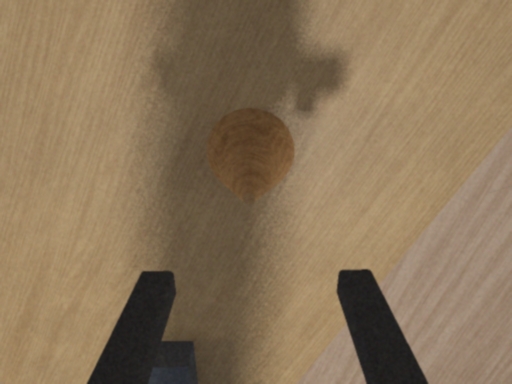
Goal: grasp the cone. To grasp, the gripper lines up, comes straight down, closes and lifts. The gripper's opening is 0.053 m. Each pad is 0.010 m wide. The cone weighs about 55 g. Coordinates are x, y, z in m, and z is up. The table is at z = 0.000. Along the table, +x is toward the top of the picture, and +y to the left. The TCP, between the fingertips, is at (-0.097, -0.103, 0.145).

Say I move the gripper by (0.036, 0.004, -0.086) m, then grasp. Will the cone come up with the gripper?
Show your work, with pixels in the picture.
Open fingertips: (195, 118) and (298, 117)
Their height above the table: 0.059 m
Way in: clear.
Between the pads: nothing. They close 0.022 m to the side of it.
Answer: No
